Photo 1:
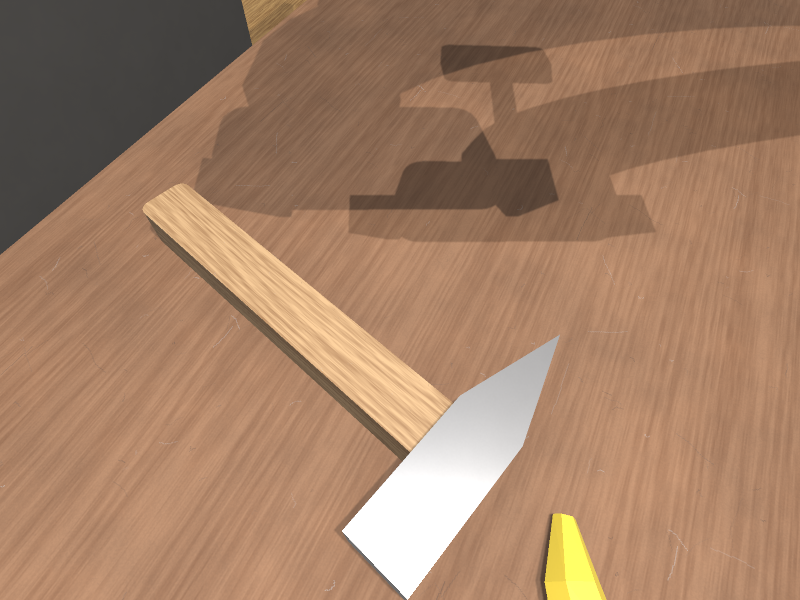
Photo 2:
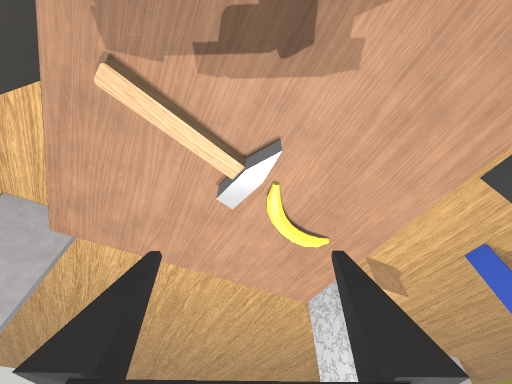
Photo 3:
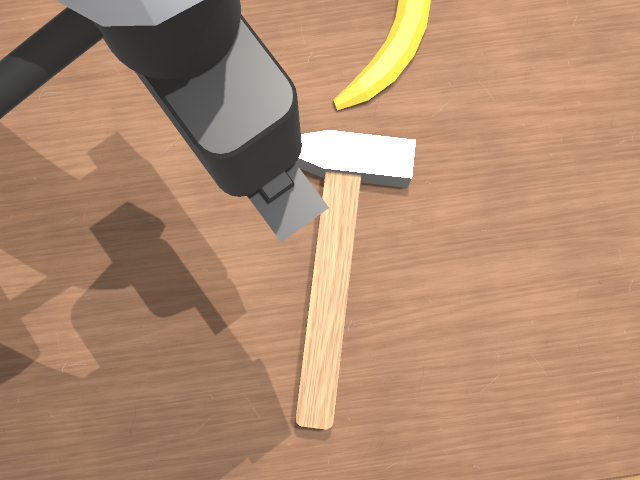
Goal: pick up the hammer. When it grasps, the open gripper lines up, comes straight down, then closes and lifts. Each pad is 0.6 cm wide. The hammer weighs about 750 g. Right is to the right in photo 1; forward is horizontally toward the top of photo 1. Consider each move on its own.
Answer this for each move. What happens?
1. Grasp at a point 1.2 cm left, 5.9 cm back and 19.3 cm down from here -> It slips out of the fingers as they lift.
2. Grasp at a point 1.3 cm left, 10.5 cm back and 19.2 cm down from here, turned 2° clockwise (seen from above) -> It swings in the fingers, since they grip too far from its center of mass.
